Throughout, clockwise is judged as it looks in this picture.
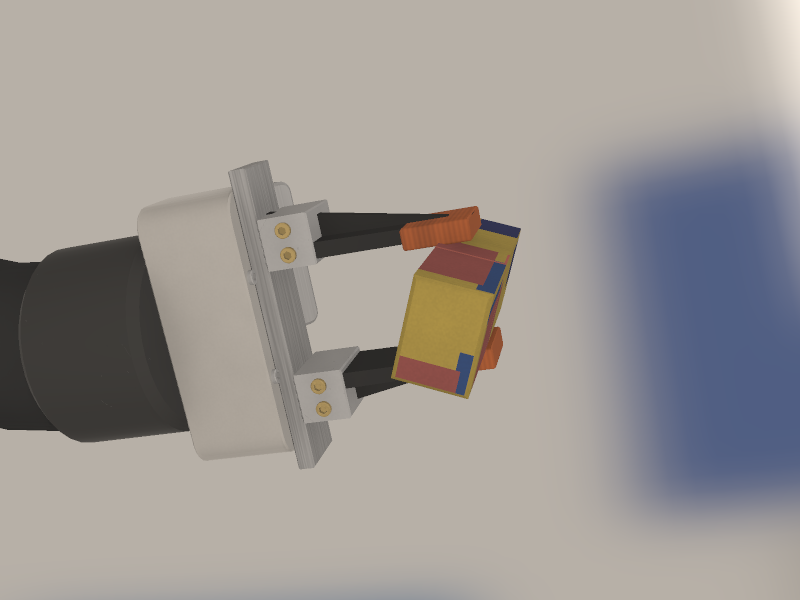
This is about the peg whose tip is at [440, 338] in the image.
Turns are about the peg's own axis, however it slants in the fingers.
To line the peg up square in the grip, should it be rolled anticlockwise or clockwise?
anticlockwise
